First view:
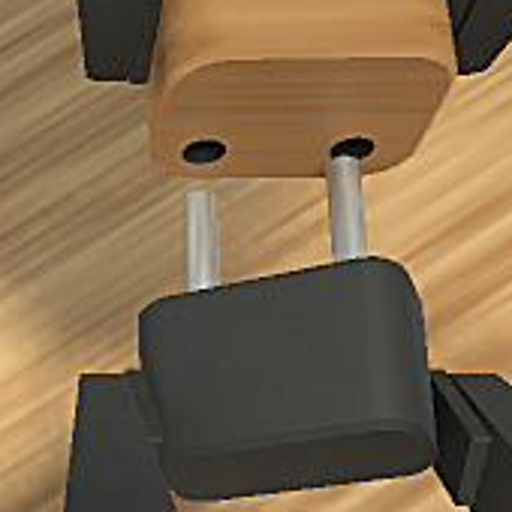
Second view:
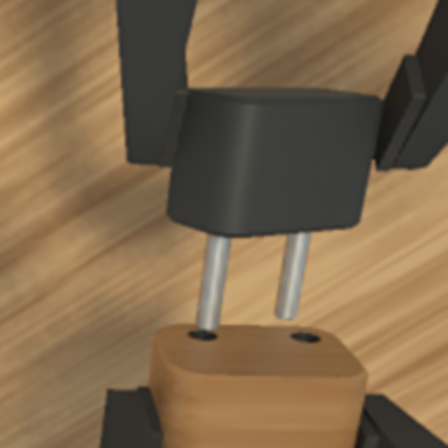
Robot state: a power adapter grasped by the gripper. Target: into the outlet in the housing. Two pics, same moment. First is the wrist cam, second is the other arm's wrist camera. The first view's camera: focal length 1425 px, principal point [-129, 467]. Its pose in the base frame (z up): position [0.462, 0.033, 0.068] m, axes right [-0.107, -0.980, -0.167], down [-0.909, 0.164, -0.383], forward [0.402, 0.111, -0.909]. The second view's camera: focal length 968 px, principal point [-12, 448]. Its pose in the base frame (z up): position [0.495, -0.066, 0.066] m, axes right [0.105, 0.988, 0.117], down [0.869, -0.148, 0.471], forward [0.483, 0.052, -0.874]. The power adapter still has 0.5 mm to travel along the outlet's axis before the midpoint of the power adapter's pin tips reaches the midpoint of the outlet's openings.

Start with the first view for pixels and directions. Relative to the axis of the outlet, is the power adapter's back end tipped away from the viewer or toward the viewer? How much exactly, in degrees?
away, 1 deg
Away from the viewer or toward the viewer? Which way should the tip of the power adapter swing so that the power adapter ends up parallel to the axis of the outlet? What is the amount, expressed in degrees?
away, 1 deg
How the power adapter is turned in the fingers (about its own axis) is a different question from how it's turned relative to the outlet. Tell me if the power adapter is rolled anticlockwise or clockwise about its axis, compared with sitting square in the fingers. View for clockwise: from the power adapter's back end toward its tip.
anticlockwise
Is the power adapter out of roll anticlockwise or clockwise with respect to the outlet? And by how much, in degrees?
anticlockwise, 27 deg
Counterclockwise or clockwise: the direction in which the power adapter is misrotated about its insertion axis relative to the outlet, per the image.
counterclockwise
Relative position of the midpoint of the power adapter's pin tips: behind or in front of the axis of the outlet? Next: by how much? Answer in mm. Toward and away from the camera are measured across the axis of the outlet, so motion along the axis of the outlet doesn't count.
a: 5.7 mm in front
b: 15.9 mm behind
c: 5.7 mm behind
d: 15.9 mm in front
c
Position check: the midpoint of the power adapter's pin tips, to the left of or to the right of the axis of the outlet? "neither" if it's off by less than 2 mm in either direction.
neither
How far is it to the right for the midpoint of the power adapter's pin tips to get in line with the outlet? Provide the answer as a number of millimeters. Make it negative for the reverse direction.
1.4
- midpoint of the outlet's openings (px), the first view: [277, 150]
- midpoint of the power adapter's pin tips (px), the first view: [269, 179]
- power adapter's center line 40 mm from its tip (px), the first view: [288, 460]
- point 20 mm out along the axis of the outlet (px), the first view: [291, 287]
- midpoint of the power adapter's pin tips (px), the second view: [246, 323]
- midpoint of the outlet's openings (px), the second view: [254, 336]
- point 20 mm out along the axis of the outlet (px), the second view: [270, 227]
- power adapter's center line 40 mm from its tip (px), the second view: [281, 98]
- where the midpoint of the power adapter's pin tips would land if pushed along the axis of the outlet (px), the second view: [246, 325]
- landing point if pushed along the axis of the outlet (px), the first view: [268, 175]
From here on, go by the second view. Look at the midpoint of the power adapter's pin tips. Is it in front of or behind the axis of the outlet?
behind
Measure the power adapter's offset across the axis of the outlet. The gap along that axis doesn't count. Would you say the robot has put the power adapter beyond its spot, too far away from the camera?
Yes
